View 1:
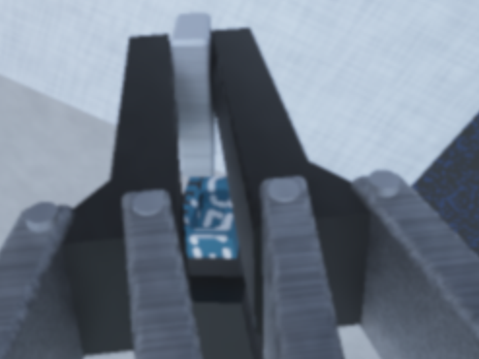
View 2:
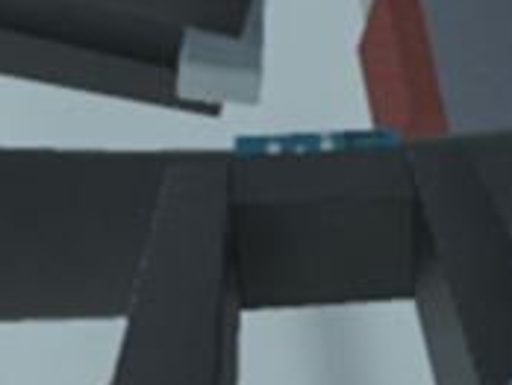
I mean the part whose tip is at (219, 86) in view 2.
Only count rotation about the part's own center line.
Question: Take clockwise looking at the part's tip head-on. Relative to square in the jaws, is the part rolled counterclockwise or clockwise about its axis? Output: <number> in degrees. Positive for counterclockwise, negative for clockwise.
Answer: 8

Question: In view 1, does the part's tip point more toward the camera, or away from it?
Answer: away
